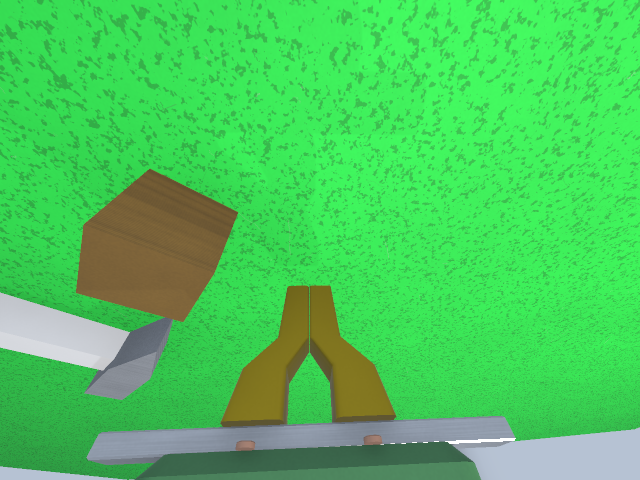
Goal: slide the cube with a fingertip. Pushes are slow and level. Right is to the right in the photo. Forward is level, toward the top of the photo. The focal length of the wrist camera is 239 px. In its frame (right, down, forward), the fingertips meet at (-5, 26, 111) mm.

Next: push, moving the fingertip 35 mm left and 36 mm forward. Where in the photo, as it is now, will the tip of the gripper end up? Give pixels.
(208, 238)

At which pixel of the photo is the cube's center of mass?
(167, 247)

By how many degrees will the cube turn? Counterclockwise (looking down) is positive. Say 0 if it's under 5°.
31

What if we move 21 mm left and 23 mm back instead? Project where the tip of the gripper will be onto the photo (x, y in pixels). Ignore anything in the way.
(271, 323)

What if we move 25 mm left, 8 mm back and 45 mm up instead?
(237, 419)

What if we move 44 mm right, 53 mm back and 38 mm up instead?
(401, 421)

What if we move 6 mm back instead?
(309, 303)
